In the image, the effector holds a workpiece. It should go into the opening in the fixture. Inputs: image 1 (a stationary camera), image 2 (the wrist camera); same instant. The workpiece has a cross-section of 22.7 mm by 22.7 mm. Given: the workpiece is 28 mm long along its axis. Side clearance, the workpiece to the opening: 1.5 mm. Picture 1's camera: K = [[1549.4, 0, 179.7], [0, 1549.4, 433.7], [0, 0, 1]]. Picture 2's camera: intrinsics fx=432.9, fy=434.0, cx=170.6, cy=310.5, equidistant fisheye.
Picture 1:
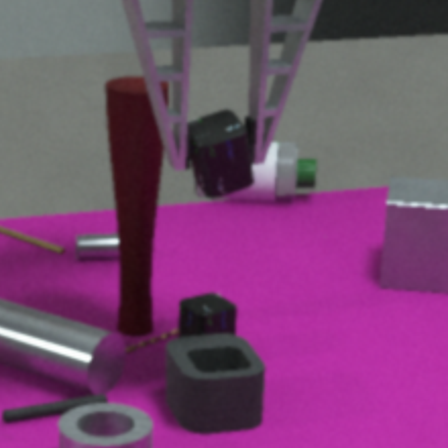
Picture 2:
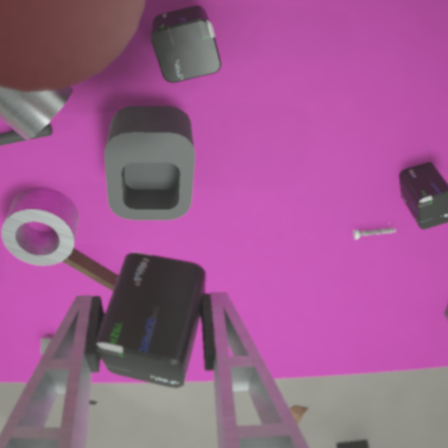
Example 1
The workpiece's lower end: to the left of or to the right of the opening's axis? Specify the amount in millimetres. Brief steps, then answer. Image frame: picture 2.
Leading end at [167, 277], opening at [150, 186]
Gap along the axis ≈ 75.7 mm
Pushed straight in, it lands at [166, 145]
Its miss has a component of 14.3 px right
Scale that way ≈ 2.33 px/mm
Offset = 14.3 / 2.33 = 6.1 mm
Answer: right, 6.1 mm
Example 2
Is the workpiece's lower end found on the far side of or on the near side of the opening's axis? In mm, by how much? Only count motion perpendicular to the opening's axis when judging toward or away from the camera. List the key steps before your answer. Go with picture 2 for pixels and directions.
Picture 2: leading end at [167, 277], opening at [150, 186]
Picture 1: leading end at [224, 181], opening at [219, 359]
Let g be the gap along the axis, d the offset away from picture 2's camera, and s the offset to the right in picture 2
s ≈ 6.1 mm
In picture 2 it looks 25.3 mm out along the axis: 0.57 g + 0.82 d - 0.02 s = 25.3
In picture 1 it looks 78.2 mm out along the axis: 0.91 g - 0.39 d + 0.12 s = 78.2
Solving: g = 75.8 mm, d = -21.7 mm
Answer: near side, 21.7 mm
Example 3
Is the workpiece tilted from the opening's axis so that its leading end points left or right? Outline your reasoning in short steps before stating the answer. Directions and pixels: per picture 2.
Leading end at [167, 277]
20 mm back along its center line: [148, 340]
If it were straight, that would be at [167, 334]
The difference has a component of 18.8 px left
At about 3.84 px/mm, that's 18.8 / 3.84 = 4.9 mm
Its back end leans asin(4.9 / 20) = 14° that way, so its leading end points right
Answer: right
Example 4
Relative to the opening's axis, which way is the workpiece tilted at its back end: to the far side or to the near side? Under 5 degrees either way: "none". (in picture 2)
far side
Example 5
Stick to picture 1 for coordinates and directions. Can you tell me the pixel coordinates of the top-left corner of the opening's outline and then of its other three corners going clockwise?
[183, 350], [238, 345], [254, 368], [199, 373]
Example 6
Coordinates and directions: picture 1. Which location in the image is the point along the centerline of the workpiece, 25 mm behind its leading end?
[216, 132]
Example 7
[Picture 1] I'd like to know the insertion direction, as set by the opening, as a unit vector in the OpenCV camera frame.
[-0.02, 0.89, 0.46]
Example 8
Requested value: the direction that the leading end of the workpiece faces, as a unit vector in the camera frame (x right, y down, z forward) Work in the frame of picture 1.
[0.16, 0.72, 0.68]
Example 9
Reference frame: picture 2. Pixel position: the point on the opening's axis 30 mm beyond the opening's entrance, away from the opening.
[149, 230]
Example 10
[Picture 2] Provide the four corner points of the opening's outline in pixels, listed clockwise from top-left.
[120, 162], [181, 163], [178, 209], [123, 209]
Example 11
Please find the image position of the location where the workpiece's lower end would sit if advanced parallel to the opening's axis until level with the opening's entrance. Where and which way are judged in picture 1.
[218, 339]
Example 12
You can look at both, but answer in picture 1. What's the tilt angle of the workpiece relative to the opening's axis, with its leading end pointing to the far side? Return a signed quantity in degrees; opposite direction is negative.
17
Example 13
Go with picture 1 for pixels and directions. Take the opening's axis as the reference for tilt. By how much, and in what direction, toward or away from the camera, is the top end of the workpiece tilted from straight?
17° toward the camera
